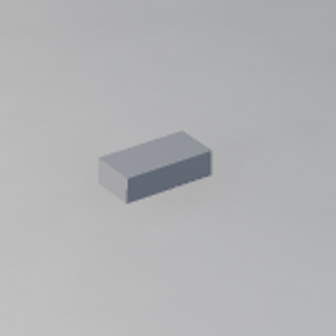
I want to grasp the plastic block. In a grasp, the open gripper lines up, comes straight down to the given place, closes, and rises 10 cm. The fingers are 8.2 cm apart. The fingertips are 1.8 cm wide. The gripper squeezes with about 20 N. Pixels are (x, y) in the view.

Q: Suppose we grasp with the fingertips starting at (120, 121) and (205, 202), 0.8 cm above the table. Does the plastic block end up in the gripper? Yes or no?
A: Yes
